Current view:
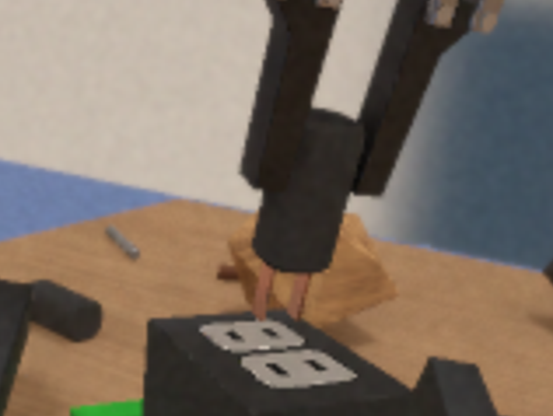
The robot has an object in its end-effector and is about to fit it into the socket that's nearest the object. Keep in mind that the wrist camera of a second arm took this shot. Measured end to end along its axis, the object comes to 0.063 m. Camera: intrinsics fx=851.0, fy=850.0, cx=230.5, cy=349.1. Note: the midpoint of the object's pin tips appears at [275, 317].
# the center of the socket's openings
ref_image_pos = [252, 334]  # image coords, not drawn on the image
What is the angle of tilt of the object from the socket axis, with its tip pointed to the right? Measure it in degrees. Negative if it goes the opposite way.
-6
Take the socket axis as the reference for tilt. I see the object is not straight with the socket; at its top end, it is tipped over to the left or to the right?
It is tipped to the right.
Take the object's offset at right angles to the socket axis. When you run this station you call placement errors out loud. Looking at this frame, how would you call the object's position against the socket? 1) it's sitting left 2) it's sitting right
2
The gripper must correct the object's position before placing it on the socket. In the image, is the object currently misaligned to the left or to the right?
To the right
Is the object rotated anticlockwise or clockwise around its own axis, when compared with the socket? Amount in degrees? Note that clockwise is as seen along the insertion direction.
Unclear from this view: probably between 31° clockwise and 6° anticlockwise. I'd look again from closer, or from another side.
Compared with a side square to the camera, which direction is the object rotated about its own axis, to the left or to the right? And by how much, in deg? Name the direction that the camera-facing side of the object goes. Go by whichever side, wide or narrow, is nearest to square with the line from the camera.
Unclear from this view: probably between 28° right and 64° right. A closer look or another angle would help.
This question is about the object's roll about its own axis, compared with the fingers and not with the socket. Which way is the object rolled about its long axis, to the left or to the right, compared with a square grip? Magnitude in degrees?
Can't tell exactly from this view: somewhere between 30° left and 6° right. A closer look or another angle would help.
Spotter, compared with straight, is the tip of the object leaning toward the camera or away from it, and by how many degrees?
Away from the camera, 6°
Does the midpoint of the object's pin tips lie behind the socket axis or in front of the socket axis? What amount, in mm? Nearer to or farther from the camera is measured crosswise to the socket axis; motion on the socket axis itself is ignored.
Hard to tell from this view: somewhere between 4.0 mm in front and 10.0 mm behind. A closer look or another angle would help.
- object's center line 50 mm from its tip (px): [313, 161]
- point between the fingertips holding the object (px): [312, 184]
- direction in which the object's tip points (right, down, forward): [-0.19, 0.87, 0.45]
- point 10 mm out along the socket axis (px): [256, 303]
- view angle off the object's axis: 66°
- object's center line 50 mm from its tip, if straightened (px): [295, 154]
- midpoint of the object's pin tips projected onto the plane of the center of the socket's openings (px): [273, 332]
